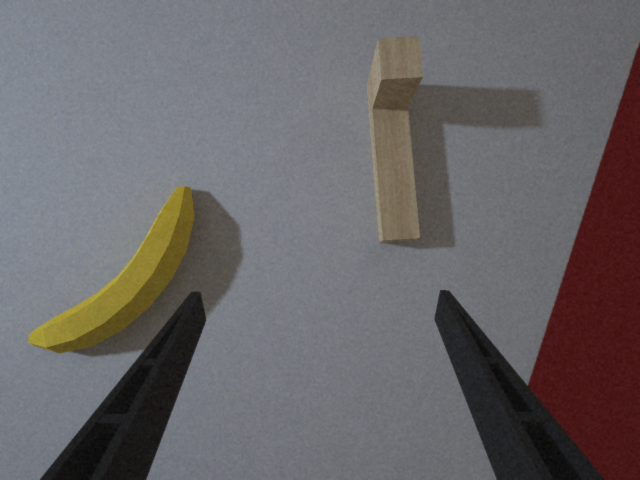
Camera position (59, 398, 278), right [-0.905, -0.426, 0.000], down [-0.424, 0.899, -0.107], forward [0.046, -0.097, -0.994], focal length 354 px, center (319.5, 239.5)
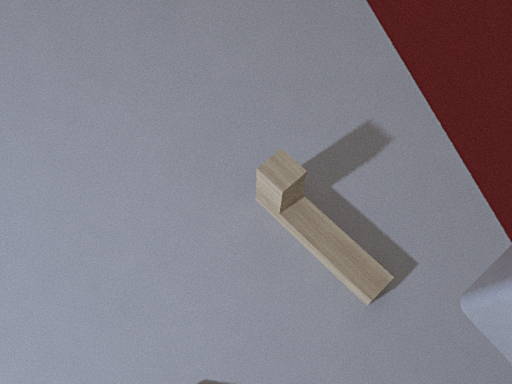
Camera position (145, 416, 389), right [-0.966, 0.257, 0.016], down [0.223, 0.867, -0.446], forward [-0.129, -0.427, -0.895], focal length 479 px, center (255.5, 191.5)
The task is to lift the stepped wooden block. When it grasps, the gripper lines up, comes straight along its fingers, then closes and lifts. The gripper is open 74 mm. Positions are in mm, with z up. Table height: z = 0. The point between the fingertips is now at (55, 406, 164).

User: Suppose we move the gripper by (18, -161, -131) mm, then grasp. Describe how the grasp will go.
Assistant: It's held firmly, and lifts cleanly.
